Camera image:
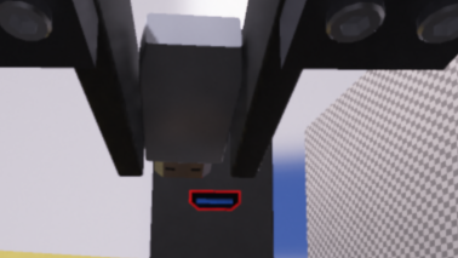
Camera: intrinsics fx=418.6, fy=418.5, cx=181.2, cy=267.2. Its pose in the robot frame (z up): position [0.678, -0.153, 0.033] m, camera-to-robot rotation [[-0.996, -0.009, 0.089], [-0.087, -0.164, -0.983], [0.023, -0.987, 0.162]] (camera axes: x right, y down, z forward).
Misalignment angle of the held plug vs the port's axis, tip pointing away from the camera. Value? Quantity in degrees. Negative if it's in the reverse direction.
-8
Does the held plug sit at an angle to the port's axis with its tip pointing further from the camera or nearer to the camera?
nearer
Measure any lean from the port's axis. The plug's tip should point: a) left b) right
b
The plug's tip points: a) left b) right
a
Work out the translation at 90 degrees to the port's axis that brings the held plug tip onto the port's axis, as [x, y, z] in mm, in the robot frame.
[-9.9, -0.8, 0.4]
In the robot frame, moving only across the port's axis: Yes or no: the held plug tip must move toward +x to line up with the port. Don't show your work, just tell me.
no
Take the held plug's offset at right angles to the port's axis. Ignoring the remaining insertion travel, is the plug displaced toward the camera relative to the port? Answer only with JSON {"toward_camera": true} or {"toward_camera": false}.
{"toward_camera": true}
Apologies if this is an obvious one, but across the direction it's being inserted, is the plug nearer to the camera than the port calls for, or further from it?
nearer
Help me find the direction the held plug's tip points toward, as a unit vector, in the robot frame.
[0.12, -0.98, -0.14]
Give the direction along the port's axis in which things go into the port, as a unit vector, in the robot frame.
[0.08, -1.00, 0.00]
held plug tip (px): (182, 170)
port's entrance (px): (214, 200)
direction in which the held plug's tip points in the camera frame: [-0.04, 0.29, 0.95]
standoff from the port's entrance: 24 mm
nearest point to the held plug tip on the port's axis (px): (221, 169)
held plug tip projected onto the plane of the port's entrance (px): (182, 200)
